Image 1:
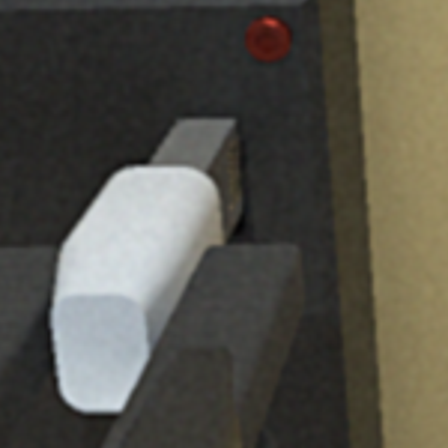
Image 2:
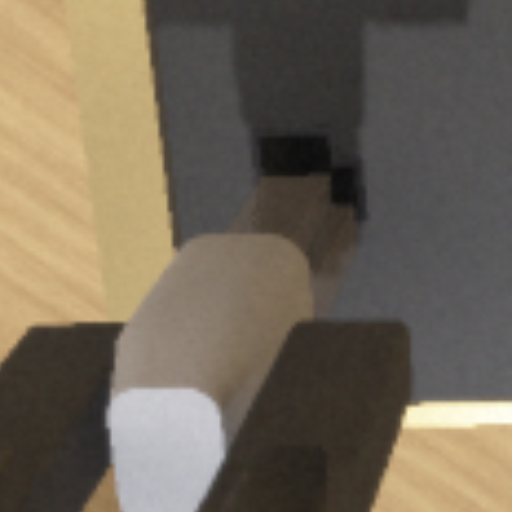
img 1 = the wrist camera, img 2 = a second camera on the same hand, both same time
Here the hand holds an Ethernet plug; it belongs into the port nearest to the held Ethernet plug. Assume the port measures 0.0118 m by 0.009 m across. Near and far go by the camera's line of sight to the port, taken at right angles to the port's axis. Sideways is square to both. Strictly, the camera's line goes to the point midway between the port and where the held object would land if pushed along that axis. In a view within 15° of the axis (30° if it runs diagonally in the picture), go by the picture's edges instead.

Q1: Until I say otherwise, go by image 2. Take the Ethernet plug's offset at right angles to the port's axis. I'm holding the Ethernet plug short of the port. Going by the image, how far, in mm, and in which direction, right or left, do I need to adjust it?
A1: 2.0 mm, left
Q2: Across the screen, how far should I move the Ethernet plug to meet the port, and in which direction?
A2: 2.0 mm to the left
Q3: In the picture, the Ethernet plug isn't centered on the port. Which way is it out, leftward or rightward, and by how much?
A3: Rightward, 2.0 mm
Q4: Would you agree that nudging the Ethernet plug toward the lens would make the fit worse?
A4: No
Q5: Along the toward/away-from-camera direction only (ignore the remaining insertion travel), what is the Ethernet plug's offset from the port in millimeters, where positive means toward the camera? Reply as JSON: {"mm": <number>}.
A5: {"mm": -3.4}
